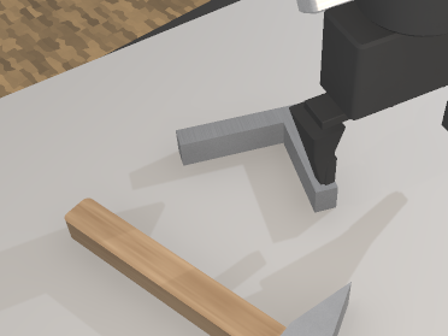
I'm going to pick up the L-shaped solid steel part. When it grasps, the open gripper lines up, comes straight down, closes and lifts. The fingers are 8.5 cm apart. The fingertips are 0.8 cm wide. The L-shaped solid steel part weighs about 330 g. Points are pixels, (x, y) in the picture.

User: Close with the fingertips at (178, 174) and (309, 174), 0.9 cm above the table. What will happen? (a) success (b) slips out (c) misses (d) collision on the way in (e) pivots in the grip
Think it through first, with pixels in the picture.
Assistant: Way in: a finger hits the L-shaped solid steel part at (311, 168).
Answer: d
